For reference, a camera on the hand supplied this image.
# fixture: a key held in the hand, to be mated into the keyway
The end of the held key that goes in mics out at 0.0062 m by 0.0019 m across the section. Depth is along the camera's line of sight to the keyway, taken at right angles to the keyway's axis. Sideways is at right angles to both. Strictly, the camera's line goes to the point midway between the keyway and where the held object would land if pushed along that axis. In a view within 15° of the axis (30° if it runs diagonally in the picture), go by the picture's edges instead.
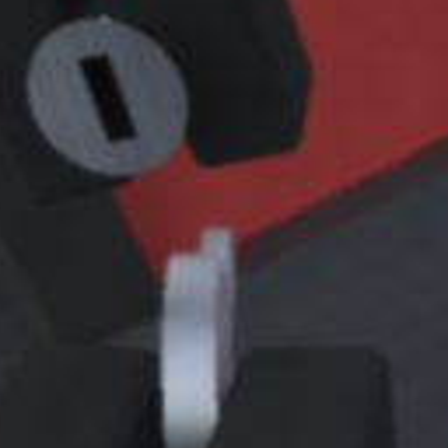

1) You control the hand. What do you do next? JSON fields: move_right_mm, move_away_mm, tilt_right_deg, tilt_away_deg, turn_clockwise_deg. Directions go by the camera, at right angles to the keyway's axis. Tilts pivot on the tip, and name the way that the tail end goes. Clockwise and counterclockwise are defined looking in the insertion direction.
{"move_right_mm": -12.8, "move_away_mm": -1.6, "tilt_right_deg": -6, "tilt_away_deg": 6, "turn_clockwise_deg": -16}

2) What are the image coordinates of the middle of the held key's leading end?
(221, 256)

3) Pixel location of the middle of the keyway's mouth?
(108, 98)

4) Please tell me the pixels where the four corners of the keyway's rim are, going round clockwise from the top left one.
(76, 59), (107, 52), (138, 137), (108, 143)

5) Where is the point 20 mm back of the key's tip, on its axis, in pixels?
(210, 356)

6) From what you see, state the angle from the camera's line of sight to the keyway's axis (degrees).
22

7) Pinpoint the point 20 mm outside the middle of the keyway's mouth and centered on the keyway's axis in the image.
(46, 187)

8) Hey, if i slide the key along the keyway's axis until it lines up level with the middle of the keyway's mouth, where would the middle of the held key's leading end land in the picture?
(244, 205)

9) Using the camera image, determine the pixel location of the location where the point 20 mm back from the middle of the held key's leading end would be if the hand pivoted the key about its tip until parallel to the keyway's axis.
(170, 365)

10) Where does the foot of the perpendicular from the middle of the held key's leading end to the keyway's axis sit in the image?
(75, 145)
